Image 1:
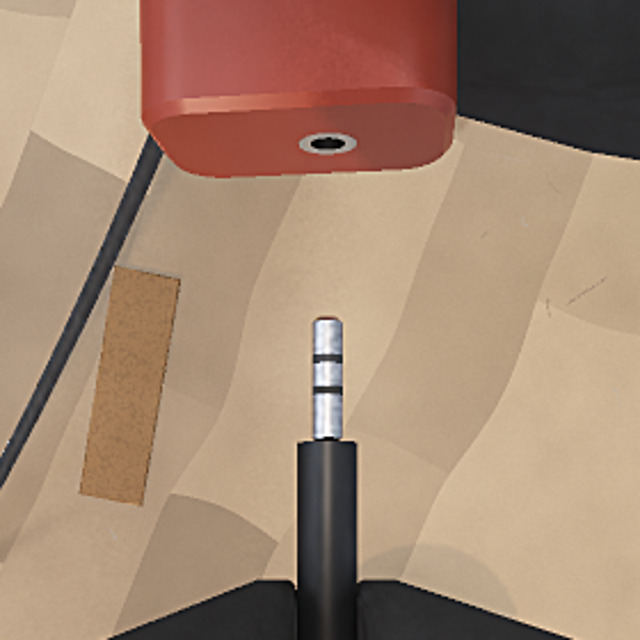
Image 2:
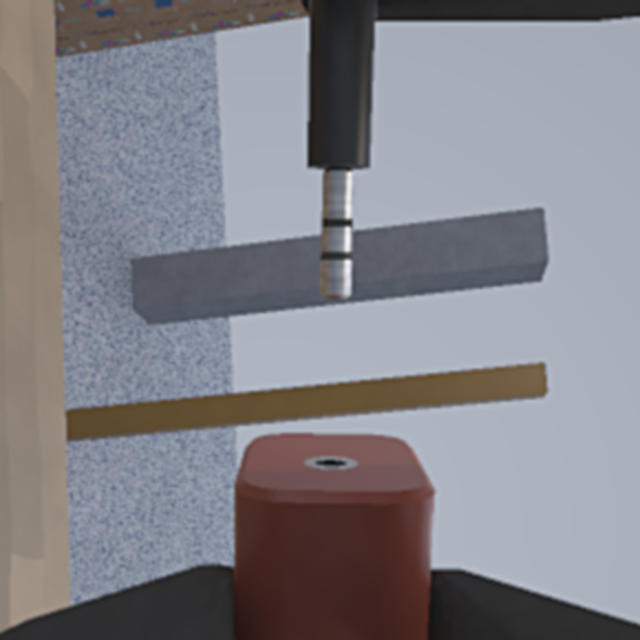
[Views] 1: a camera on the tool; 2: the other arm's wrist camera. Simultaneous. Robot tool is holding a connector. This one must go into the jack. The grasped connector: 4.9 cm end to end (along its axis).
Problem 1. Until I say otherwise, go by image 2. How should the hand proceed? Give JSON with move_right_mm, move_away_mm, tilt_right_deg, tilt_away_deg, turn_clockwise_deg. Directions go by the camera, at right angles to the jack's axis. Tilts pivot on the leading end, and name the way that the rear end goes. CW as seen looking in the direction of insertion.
{"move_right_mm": 0.0, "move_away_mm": 0.0, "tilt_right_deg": 0, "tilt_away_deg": 0, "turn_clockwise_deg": 0}
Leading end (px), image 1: (327, 318)
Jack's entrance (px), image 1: (327, 143)
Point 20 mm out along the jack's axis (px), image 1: (327, 324)
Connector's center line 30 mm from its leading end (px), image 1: (327, 581)
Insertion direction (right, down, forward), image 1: [0.00, -1.00, -0.06]
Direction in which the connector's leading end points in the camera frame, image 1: [0.00, -1.00, -0.06]
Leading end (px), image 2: (335, 298)
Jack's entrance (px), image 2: (330, 463)
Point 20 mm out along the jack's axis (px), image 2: (335, 292)
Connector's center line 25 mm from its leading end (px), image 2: (341, 56)
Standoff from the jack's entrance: 19.3 mm
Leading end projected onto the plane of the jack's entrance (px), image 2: (330, 463)
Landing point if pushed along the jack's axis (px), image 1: (327, 143)
